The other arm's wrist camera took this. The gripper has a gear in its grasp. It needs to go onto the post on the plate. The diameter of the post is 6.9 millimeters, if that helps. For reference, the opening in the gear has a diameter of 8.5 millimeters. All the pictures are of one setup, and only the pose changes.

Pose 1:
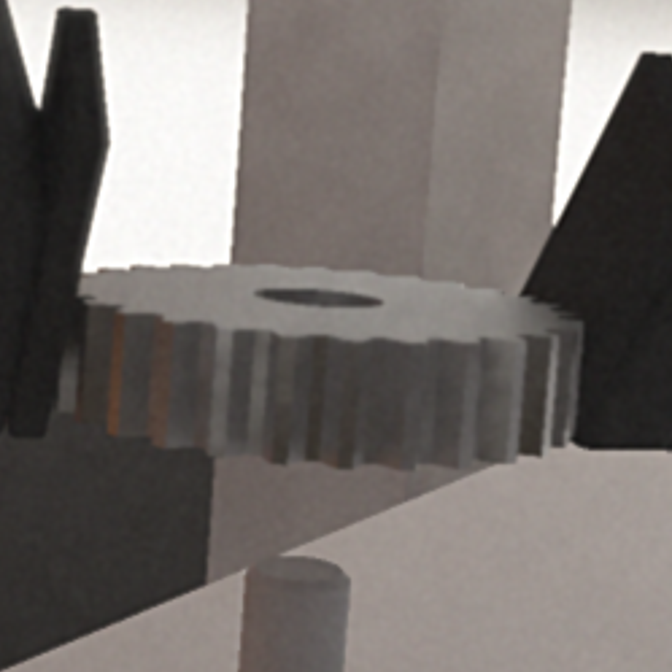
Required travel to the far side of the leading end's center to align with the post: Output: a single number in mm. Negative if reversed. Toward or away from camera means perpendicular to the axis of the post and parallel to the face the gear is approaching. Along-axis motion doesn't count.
0

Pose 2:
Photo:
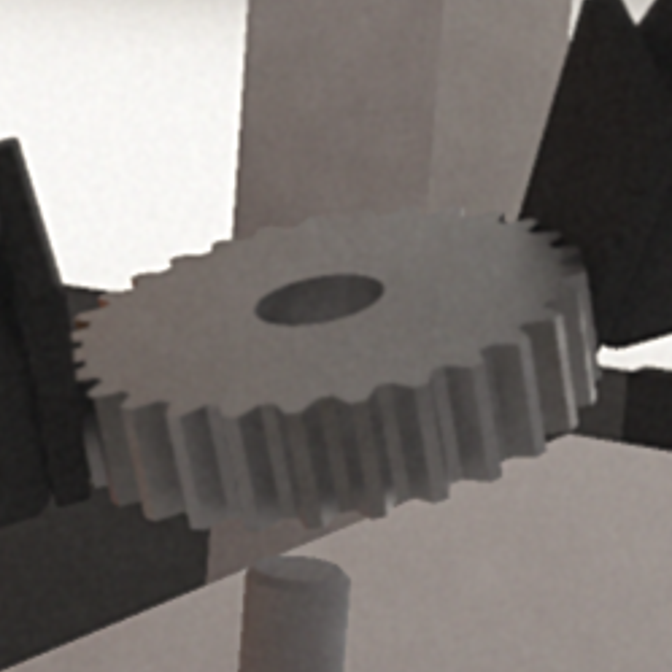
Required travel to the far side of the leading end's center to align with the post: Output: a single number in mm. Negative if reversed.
0

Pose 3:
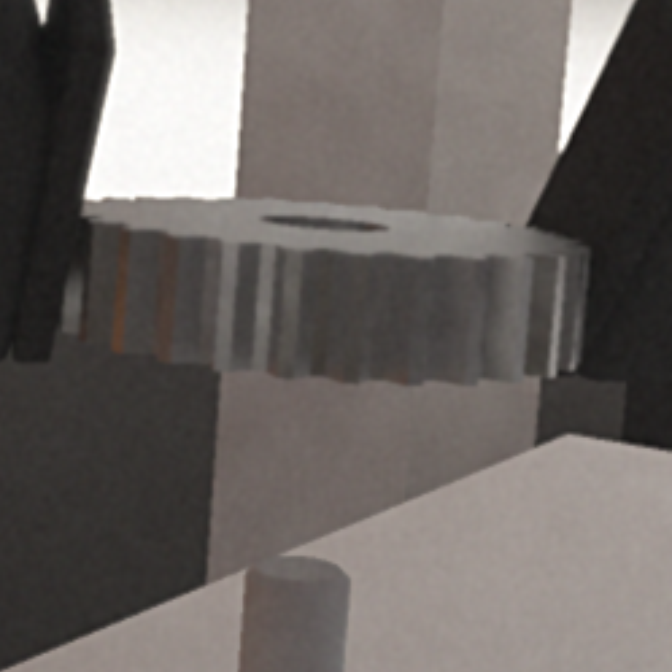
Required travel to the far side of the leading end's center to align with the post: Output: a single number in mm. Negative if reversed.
0

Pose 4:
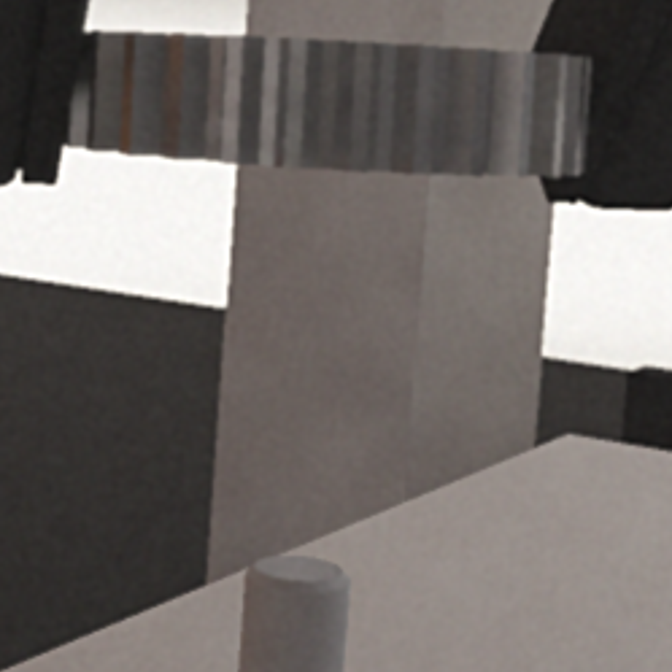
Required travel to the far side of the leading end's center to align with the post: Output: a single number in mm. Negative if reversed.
-2
